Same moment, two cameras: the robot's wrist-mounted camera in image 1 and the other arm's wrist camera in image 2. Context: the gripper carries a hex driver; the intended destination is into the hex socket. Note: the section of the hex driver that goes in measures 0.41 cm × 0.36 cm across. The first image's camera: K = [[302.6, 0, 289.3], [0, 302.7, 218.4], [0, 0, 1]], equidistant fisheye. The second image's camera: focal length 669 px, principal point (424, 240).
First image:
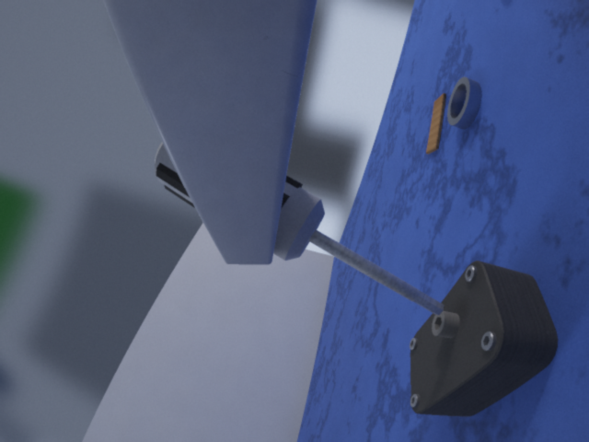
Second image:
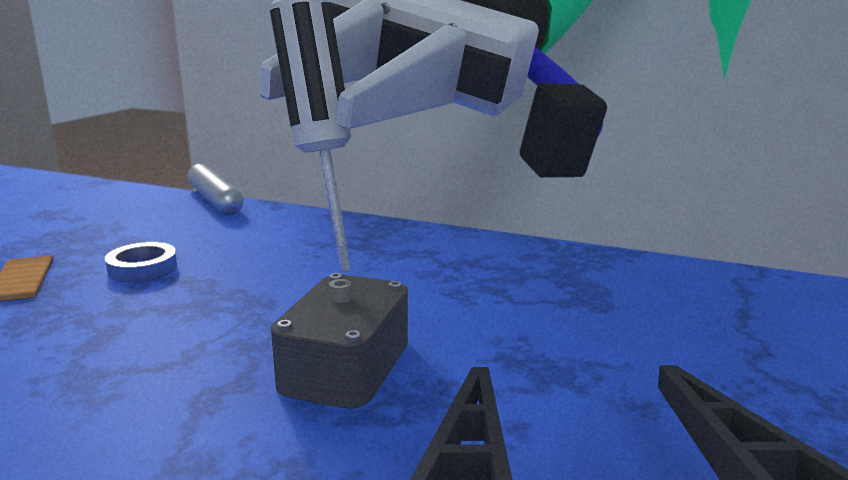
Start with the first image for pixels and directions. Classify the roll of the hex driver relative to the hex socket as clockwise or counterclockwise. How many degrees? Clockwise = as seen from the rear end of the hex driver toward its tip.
Clockwise, 9.1°

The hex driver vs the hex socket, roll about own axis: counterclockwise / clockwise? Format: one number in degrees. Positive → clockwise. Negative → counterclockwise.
9.1

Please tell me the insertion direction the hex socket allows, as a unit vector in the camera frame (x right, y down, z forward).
[0.97, 0.25, -0.07]

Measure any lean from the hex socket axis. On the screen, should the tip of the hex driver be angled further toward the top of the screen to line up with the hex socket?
Yes

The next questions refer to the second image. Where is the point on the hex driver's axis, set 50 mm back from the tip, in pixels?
(322, 139)

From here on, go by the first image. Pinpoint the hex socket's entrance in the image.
(438, 323)

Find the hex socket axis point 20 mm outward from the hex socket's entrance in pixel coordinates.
(382, 311)

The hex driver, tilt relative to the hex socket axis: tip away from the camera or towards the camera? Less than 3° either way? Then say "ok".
ok

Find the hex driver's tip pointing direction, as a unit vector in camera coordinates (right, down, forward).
[0.85, 0.50, -0.14]

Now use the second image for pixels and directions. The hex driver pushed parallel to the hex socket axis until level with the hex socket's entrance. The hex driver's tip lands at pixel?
(346, 277)

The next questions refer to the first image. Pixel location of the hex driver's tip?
(440, 310)

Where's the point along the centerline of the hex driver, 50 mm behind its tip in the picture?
(301, 228)

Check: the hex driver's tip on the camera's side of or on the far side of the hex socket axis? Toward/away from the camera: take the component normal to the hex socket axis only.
Camera's side

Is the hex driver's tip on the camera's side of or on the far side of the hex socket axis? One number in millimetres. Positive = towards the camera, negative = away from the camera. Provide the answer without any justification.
4.5

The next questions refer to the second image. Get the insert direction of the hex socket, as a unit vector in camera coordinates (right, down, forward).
[-0.01, 0.94, 0.35]

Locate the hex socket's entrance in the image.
(340, 283)

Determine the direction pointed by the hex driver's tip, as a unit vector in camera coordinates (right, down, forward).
[0.16, 0.98, 0.13]

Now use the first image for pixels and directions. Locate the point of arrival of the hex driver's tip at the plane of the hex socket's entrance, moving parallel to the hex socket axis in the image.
(447, 311)

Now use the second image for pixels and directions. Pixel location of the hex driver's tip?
(345, 271)
